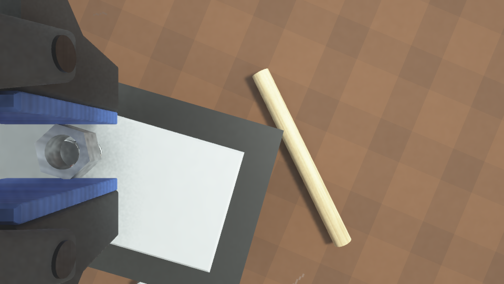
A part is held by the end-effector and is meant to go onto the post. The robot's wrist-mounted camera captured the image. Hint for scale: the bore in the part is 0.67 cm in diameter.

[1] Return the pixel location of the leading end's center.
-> (76, 151)
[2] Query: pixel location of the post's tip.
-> (65, 153)
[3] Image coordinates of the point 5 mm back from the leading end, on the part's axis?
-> (62, 152)
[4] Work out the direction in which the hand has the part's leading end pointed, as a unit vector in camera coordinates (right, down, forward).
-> [0.00, 0.00, 1.00]
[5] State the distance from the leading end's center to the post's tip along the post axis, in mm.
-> 1 mm
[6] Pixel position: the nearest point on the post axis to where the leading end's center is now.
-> (61, 154)
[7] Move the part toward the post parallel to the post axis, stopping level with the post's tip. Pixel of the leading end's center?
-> (79, 151)
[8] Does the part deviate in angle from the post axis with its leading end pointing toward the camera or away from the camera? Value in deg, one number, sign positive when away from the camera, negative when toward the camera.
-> 0
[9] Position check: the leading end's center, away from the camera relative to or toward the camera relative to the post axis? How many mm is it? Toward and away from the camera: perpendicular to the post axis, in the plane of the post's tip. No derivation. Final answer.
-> toward, 3 mm
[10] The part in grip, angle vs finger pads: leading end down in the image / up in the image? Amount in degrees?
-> 0°
